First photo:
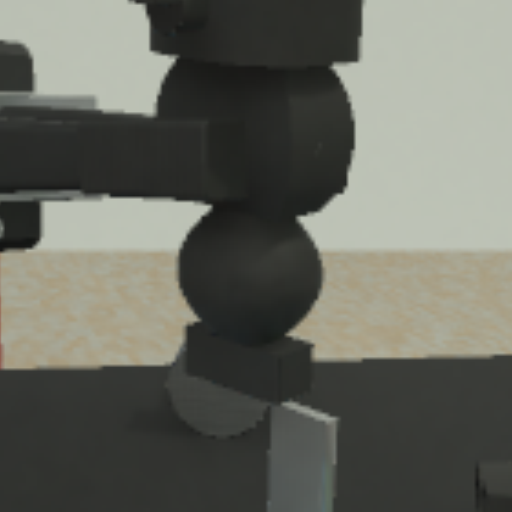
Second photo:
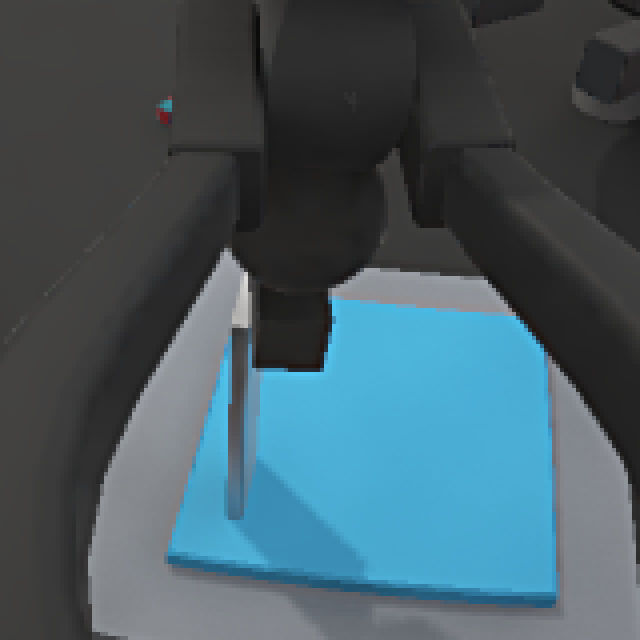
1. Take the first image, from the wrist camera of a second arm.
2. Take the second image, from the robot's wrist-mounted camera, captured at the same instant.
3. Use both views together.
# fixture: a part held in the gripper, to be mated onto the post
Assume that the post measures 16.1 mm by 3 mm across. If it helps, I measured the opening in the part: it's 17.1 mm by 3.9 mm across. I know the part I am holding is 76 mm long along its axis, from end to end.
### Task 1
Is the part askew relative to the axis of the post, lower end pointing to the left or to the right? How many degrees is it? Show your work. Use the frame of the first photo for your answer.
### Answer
Lower end at (247, 383)
50 mm back along its center line: (254, 92)
If it were straight, that would be at (255, 90)
The difference has a component of 0.8 px to the left
At about 6.13 px/mm, that's 0.8 / 6.13 = 0.1 mm
Its tail end leans asin(0.1 / 50) = 0° that way
So: 0°
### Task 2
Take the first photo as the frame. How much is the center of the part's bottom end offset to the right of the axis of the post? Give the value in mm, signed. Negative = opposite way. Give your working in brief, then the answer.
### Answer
Lower end at (247, 383), post at (304, 409)
Gap along the axis ≈ 3.7 mm
Pushed straight on, it lands at (246, 403)
Its miss has a component of 57.7 px to the left
Scale that way ≈ 5.6 px/mm
Offset = 57.7 / 5.6 = 10.3 mm
So: -10.3
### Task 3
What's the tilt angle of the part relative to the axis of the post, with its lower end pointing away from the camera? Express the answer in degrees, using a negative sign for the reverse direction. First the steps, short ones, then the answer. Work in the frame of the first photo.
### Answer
If it were straight, the part would be seen about 75° from end-on
It's seen about 69° from end-on
Its tail end leans 75 - 69 = 6° nearer to the camera, so its lower end points further from the camera
So: 6
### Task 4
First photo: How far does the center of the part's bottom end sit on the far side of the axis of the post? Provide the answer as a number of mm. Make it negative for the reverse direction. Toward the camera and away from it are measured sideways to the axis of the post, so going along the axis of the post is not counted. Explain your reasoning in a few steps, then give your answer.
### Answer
The first photo: lower end at (247, 383), post at (304, 409)
The second photo: lower end at (283, 317), post at (249, 290)
Let g be the gap along the axis, d the offset away from the first photo's camera, and s the offset to the right in the first photo
s ≈ -10.3 mm
In the first photo it looks 4.3 mm out along the axis: 0.96 g + 0.28 d + 0.01 s = 4.3
In the second photo it looks 4.8 mm across the axis (right is positive): -0.73 d - 0.68 s = 4.8
Solving: g = 3.7 mm, d = 3.0 mm
So: 3.0
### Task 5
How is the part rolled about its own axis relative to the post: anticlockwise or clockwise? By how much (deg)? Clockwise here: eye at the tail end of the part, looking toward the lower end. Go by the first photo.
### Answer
anticlockwise, 11°
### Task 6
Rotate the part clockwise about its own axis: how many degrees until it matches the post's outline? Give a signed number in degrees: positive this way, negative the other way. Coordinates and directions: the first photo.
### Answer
11
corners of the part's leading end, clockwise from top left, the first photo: (182, 373), (219, 361), (313, 392), (277, 406)
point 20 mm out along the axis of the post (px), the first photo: (309, 298)
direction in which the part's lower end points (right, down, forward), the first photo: [-0.05, 0.91, 0.41]
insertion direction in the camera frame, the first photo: [-0.05, 0.95, 0.32]
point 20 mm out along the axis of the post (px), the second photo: (254, 184)
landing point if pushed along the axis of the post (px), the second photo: (282, 335)
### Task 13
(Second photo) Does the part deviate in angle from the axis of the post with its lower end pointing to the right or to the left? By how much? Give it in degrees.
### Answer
left, 4°
